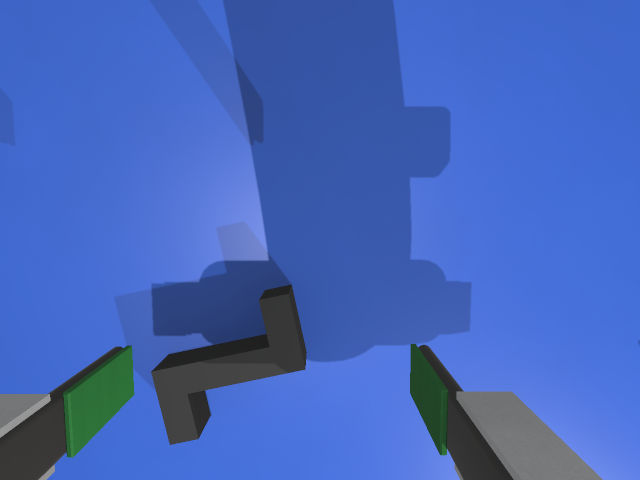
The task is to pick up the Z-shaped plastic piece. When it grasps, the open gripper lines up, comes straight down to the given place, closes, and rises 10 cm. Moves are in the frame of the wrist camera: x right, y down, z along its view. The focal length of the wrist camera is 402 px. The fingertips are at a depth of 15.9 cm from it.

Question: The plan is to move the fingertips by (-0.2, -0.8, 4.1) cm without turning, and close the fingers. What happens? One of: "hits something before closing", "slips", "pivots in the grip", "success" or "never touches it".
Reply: never touches it

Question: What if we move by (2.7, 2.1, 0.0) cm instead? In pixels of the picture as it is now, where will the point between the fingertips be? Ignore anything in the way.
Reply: (339, 421)

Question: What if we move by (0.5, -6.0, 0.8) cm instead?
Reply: (286, 218)

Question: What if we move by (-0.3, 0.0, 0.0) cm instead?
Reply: (263, 369)

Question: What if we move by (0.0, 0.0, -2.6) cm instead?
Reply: (261, 394)
